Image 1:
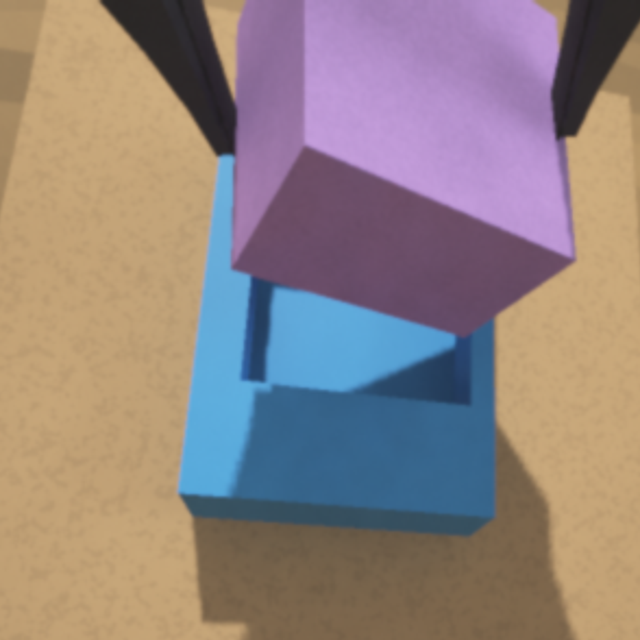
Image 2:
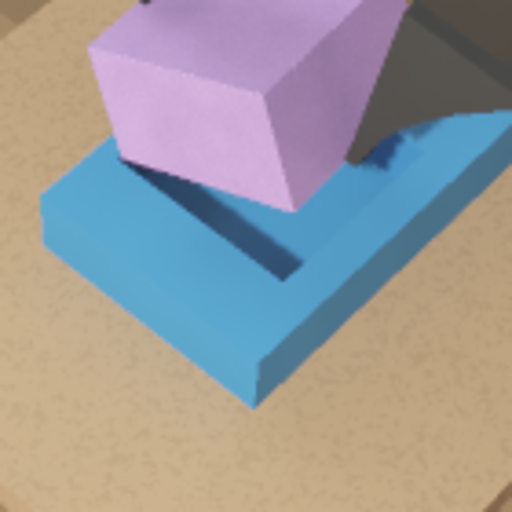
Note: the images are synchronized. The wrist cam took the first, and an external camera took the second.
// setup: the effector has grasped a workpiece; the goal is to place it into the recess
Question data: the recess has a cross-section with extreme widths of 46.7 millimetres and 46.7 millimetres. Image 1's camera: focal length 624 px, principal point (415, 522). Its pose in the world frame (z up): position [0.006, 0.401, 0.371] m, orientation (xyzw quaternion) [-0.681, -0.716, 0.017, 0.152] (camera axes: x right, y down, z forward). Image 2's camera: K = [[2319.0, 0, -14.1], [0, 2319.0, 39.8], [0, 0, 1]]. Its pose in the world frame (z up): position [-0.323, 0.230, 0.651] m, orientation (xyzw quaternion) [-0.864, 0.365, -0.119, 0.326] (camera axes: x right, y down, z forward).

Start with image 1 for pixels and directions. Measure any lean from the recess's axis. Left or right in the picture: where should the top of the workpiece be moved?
Left
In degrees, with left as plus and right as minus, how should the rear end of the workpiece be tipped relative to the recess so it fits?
+22°
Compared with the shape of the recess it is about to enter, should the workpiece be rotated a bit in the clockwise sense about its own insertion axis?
Yes
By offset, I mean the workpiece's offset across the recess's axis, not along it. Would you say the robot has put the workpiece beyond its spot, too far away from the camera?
Yes
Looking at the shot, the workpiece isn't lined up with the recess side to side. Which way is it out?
Left
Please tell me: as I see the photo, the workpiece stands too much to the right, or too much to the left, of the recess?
Too much to the left
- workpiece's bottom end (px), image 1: (358, 192)
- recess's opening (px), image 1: (365, 291)
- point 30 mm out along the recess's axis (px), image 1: (386, 185)
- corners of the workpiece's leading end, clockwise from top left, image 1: (236, 25), (454, 134), (464, 337), (230, 270)
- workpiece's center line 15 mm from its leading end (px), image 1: (402, 136)
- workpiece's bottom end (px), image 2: (272, 121)
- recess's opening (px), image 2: (270, 155)
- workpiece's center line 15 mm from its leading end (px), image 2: (256, 62)
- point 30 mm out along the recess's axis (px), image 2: (279, 65)
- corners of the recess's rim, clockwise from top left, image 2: (116, 158), (258, 38), (424, 152), (283, 282)
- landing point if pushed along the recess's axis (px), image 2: (266, 181)
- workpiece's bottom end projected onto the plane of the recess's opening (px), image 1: (347, 264)
